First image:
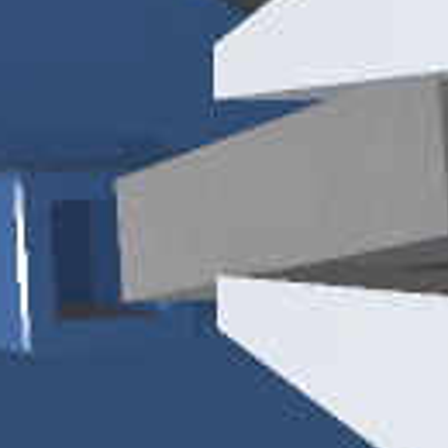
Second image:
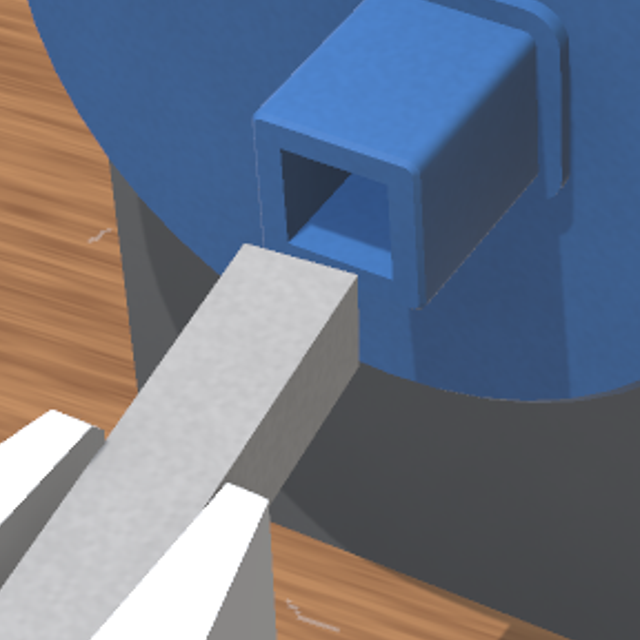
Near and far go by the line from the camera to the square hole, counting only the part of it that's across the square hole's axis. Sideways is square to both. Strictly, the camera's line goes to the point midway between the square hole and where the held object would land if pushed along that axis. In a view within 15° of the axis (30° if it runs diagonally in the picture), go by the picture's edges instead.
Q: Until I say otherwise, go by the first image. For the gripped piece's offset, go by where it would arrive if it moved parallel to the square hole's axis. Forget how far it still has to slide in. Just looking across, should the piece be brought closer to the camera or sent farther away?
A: closer

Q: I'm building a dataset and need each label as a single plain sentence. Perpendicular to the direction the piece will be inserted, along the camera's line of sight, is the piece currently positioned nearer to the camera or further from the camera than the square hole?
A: It is positioned further from the camera.

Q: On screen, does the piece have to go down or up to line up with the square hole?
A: Down

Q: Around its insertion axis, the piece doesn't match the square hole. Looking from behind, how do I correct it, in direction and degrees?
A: Counter-clockwise by 2.2°

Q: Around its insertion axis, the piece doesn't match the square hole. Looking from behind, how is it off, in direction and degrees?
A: Clockwise by 2.2°

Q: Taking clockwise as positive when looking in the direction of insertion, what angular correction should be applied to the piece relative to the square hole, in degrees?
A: -2.2°

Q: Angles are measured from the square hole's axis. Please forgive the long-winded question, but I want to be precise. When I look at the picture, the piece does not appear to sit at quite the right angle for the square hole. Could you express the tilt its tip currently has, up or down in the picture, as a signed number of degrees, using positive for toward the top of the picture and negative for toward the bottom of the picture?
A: -7.0°
